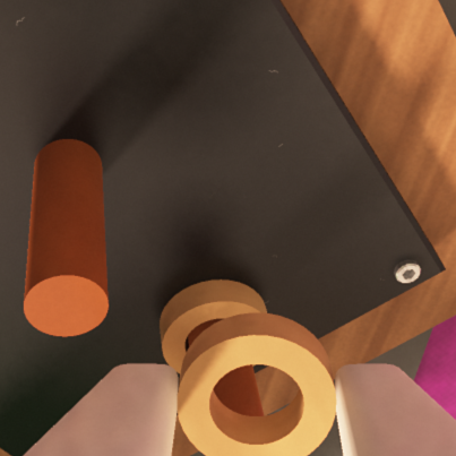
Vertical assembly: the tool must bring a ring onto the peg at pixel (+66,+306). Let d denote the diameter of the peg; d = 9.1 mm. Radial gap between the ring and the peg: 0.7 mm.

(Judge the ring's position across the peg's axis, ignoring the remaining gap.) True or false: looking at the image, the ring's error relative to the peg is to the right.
True
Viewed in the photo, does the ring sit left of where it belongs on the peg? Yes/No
No
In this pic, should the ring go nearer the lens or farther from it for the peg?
Nearer
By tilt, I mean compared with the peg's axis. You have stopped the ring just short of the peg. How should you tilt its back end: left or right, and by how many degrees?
Right, 9°
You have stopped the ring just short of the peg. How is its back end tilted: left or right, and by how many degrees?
Left, 9°
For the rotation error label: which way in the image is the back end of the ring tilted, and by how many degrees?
Left, 9°
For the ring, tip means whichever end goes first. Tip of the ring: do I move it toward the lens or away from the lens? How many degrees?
Toward the lens, 16°
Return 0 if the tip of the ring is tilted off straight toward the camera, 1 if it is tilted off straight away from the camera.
1
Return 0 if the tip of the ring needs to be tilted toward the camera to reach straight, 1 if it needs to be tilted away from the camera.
0
